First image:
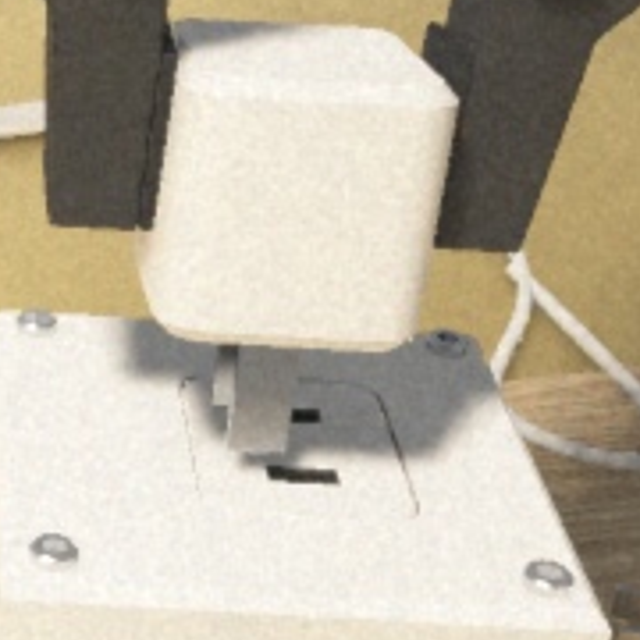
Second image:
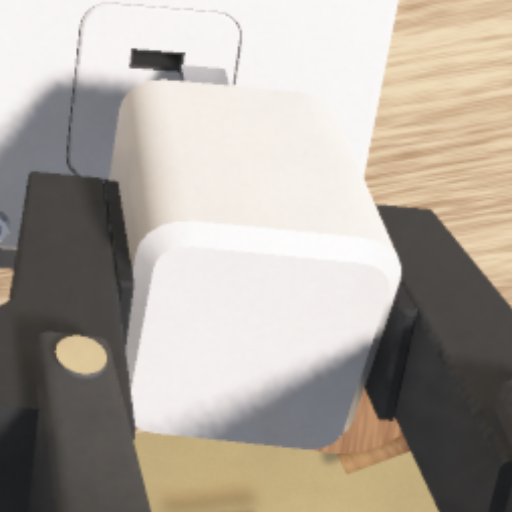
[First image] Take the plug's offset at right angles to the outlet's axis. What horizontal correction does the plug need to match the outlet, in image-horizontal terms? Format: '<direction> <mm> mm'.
right 5.6 mm
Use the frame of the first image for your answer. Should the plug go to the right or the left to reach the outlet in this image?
The right
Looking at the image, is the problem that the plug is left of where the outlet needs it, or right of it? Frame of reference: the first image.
It's left of it.
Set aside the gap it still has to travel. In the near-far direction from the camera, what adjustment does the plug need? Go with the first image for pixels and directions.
Move it farther from the camera.
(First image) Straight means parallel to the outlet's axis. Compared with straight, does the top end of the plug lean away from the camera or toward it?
away
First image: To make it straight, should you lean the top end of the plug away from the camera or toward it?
toward
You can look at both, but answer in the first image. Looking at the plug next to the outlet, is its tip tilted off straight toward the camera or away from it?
Its tip is tilted off toward the camera.
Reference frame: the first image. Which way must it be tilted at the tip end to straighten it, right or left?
left
